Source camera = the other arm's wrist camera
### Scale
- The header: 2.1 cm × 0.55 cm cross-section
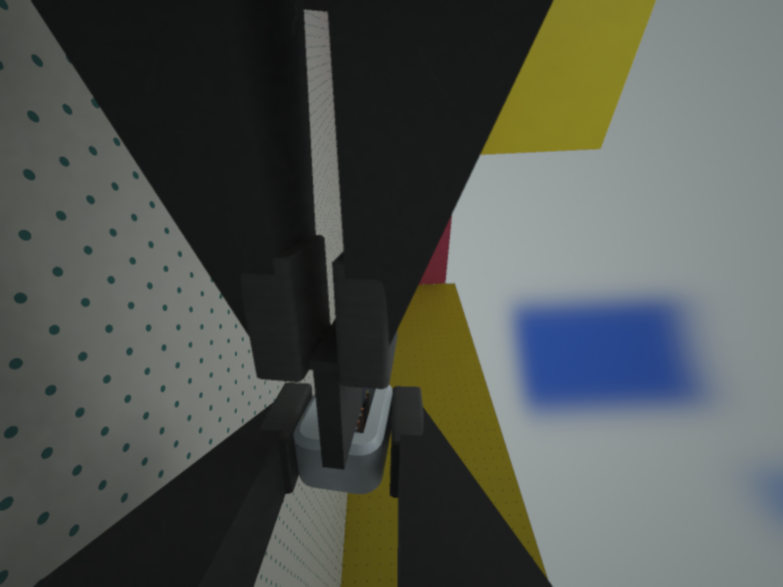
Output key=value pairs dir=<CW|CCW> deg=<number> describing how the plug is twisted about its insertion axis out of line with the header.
dir=CCW deg=2.0
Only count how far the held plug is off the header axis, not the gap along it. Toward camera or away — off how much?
14 mm toward the camera.
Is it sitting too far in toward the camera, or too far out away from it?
Too far in toward the camera
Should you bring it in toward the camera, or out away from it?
Out away from it
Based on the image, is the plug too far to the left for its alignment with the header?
Yes
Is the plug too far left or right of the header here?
left
